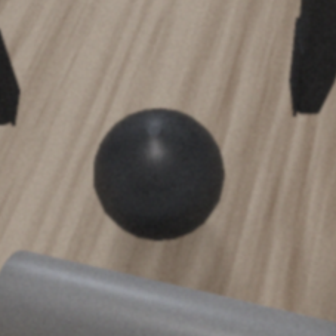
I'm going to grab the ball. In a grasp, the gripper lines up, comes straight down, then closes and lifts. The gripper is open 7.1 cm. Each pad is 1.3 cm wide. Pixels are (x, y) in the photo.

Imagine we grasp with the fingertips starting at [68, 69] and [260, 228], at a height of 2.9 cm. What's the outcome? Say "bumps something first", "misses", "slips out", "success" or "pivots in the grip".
slips out
